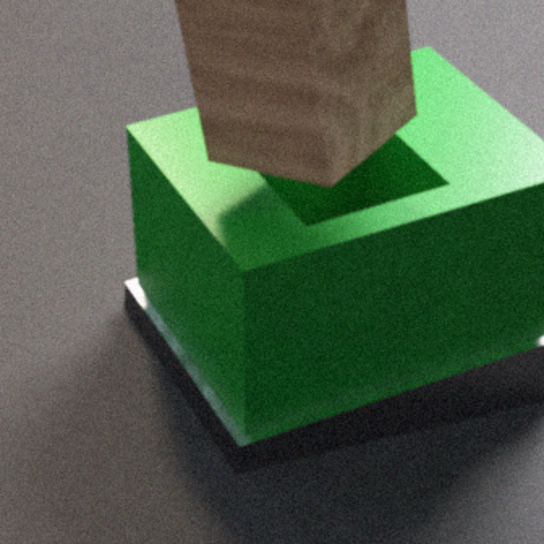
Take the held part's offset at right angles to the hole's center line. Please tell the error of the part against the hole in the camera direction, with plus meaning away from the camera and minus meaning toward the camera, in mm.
-5.6 mm
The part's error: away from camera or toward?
Toward the camera.
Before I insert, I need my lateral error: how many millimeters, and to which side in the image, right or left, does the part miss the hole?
4.7 mm, left
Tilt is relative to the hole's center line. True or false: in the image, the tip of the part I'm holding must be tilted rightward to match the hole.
False
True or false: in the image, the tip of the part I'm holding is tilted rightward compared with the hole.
True
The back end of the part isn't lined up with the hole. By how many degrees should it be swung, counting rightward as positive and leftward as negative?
+10°
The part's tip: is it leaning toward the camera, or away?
toward
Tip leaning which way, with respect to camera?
Toward the camera.
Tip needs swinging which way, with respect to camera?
Away from the camera.
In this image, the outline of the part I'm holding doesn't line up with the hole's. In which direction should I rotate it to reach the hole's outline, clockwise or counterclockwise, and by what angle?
Clockwise, 27°.
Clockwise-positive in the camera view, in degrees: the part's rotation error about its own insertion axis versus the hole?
-27°
